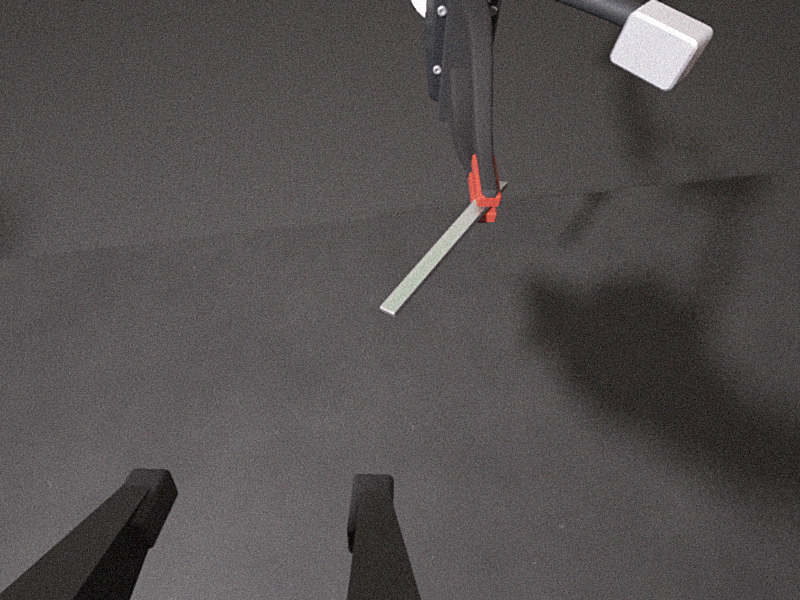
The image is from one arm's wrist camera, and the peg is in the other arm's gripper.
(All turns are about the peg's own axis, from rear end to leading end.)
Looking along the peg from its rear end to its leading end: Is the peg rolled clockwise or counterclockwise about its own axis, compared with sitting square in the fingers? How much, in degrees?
clockwise, 19°
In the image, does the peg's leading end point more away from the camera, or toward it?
toward
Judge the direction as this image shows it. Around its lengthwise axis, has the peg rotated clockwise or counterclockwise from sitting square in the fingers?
counterclockwise
